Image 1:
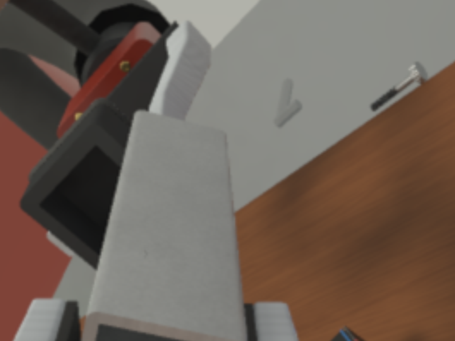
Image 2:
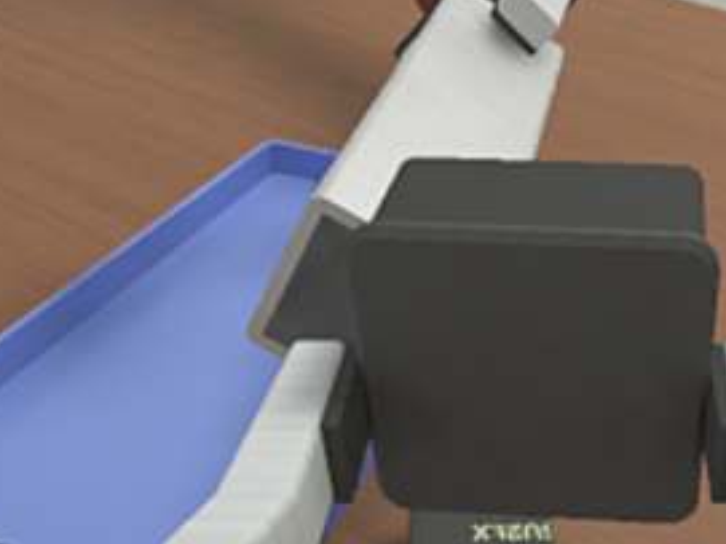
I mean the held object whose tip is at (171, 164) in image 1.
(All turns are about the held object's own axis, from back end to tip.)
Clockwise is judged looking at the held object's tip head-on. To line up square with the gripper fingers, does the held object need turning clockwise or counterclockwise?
clockwise
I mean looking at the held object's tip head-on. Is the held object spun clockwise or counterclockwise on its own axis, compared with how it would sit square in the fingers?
counterclockwise
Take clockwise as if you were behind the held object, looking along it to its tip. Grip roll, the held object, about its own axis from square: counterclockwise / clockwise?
clockwise
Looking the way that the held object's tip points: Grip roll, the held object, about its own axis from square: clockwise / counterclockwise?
clockwise
